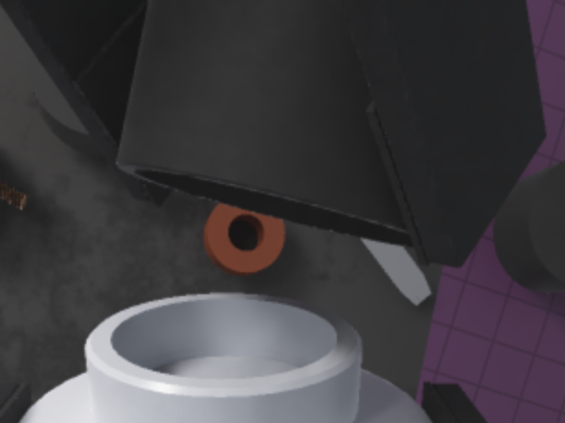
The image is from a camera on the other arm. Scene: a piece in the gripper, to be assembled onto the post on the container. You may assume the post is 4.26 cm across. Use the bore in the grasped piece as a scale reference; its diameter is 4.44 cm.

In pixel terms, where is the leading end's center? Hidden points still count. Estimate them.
x=284, y=210
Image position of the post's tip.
x=224, y=334
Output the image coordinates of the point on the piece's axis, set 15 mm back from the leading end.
x=310, y=104
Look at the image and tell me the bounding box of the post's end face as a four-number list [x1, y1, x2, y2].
[90, 293, 356, 387]
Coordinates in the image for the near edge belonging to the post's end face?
x=219, y=388
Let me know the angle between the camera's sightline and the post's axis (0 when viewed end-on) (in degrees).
69.5
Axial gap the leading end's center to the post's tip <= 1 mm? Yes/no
no
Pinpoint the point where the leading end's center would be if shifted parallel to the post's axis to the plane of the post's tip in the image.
x=281, y=332
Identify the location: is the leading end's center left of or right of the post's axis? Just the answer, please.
right
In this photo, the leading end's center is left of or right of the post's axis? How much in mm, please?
9 mm right
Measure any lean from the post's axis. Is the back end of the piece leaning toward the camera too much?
No
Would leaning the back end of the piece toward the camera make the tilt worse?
No
